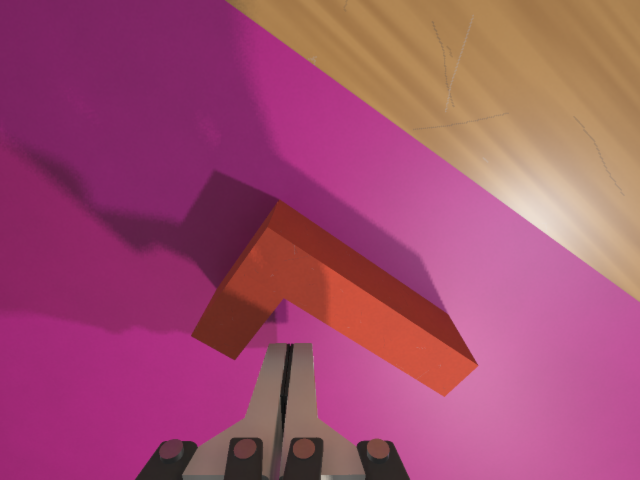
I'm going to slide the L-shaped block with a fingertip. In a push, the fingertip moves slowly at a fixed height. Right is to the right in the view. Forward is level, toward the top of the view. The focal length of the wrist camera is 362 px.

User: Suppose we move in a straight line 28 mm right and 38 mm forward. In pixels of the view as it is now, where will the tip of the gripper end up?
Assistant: [390, 263]

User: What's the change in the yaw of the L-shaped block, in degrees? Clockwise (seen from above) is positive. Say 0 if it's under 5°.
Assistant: -36

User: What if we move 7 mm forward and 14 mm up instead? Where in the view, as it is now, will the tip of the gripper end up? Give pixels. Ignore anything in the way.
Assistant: [287, 388]

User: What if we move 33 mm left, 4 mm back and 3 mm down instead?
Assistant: [192, 374]

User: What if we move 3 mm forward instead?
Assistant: [291, 363]

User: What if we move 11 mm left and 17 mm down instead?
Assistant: [265, 338]
